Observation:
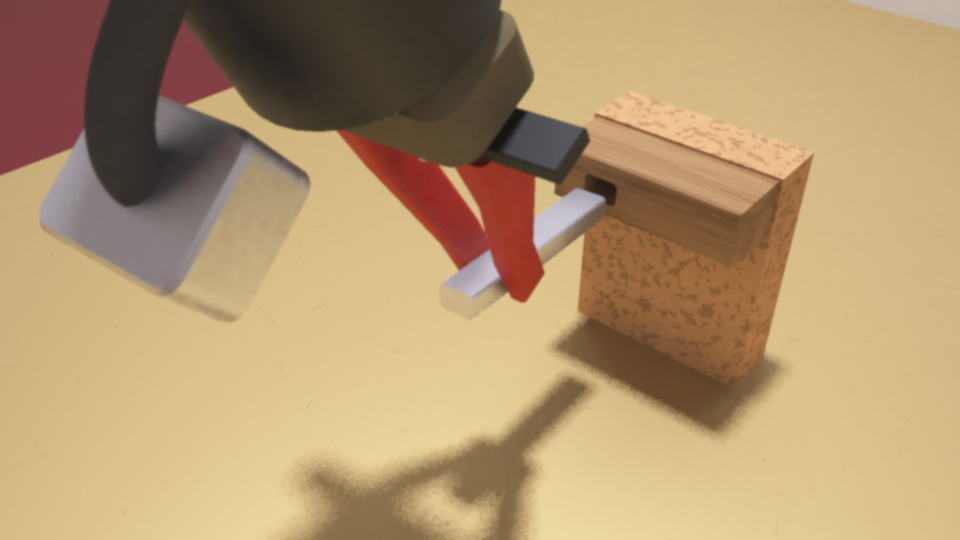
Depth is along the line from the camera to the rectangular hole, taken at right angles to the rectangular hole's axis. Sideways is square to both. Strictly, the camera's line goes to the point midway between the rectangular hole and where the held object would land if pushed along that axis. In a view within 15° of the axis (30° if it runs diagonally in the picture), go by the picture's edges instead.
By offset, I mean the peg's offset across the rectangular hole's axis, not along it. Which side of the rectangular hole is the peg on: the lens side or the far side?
the far side
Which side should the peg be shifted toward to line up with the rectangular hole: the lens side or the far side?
the lens side
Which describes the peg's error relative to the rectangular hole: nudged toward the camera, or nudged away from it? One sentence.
It's nudged away from the camera.
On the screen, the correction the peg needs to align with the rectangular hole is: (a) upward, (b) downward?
(a) upward
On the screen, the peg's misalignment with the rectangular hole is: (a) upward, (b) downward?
(b) downward
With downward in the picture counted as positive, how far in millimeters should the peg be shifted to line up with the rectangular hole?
-1.9 mm
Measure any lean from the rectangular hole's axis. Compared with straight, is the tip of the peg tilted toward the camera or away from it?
The tip is tilted 2.1° away from the camera.
